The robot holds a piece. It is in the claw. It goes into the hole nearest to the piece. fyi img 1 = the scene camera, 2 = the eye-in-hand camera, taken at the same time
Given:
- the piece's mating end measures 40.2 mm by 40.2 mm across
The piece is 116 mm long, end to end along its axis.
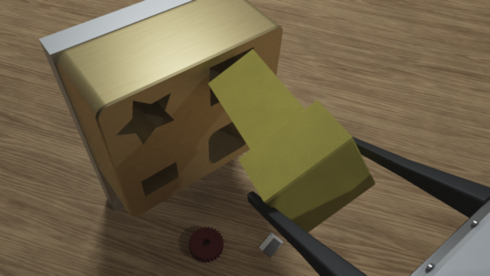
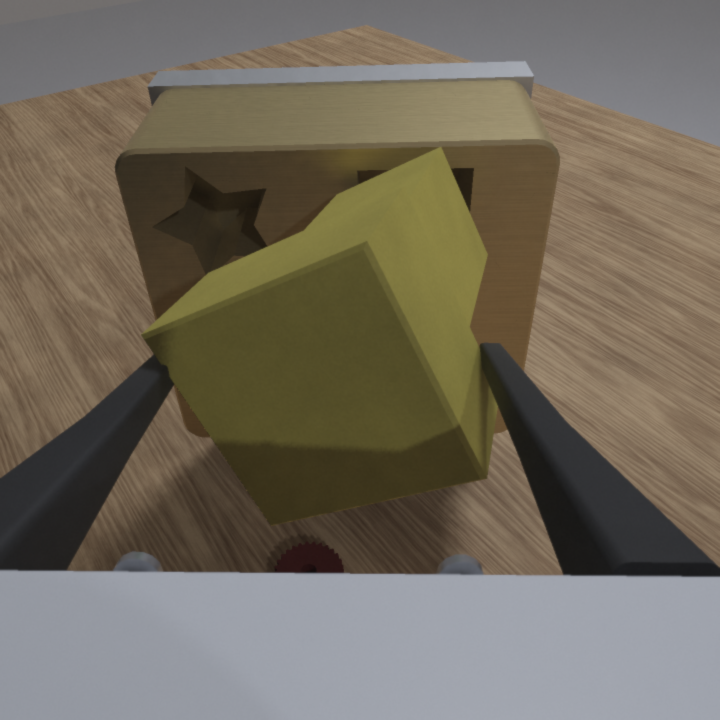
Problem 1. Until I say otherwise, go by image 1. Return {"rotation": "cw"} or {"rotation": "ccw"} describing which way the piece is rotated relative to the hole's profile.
{"rotation": "ccw"}

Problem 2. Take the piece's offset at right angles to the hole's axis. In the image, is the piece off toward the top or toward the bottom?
Top

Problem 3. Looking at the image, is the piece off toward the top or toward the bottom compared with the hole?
It's off toward the top of the image.

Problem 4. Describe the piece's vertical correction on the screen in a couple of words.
Move it down

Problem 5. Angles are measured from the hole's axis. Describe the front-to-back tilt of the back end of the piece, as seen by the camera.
Leaning toward the camera

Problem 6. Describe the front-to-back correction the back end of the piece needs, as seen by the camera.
Leaning away from the camera

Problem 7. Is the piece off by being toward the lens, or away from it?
Toward the lens, 7.1 mm.

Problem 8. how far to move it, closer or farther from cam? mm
farther, 7.1 mm

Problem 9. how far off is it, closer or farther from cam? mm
closer, 7.1 mm

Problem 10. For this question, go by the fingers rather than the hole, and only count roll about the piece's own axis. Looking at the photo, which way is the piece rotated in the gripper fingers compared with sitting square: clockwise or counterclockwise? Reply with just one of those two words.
counterclockwise
